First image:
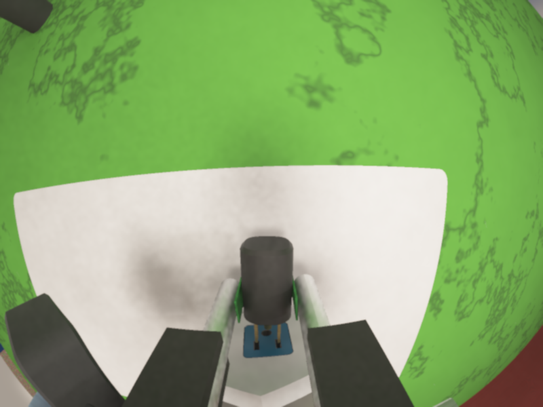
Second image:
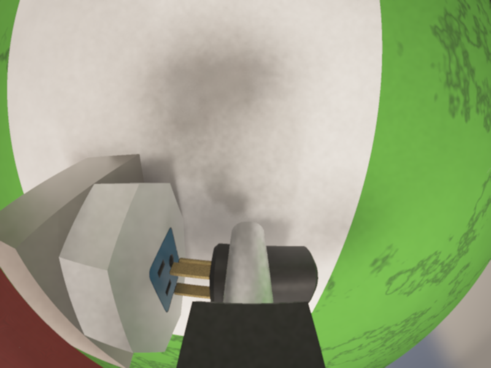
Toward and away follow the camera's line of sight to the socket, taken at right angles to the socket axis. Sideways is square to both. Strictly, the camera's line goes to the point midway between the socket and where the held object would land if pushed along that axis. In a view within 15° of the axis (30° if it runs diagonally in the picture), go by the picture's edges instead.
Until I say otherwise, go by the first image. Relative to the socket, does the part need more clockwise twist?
No.
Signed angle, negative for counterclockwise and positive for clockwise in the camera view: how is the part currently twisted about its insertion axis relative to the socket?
4°
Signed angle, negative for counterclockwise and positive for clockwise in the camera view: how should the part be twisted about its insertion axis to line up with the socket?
-4°
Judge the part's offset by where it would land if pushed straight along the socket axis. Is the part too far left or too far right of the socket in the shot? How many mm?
Right, 0.9 mm
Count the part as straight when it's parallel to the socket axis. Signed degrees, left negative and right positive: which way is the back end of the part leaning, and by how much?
+4°
